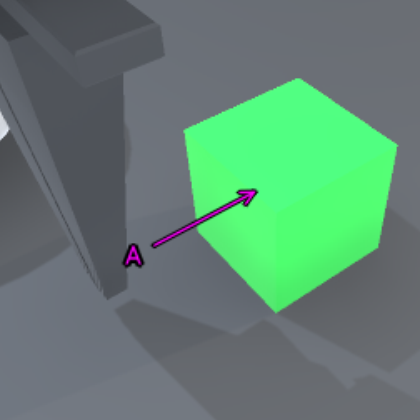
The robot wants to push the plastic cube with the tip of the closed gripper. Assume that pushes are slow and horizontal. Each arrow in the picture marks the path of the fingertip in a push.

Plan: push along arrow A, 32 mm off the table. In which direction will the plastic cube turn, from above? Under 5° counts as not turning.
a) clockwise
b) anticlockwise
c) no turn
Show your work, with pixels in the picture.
The push goes from (153, 245) to (254, 192).
In the picture, it goes mostly right.
The center of mass is at (287, 192). Projected to the push's height, it's at (288, 173).
The push's line passes through the center of mass.
Pushing right, through the center of mass, slides it with almost no turn.
Answer: c
